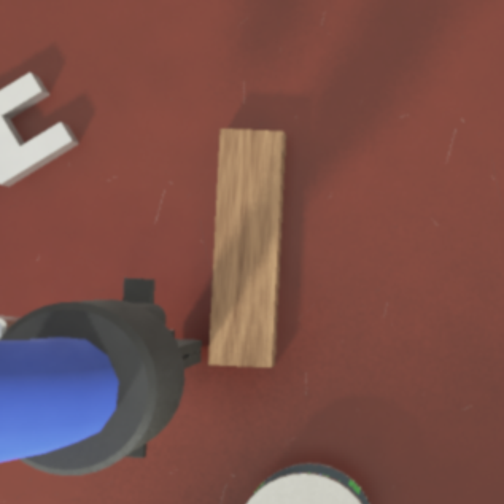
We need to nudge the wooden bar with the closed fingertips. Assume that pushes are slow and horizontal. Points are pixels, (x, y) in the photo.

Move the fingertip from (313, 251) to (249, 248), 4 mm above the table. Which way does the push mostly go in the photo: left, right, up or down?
left

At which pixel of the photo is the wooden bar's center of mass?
(247, 248)

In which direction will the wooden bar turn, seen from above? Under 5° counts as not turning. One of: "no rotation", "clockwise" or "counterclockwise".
no rotation
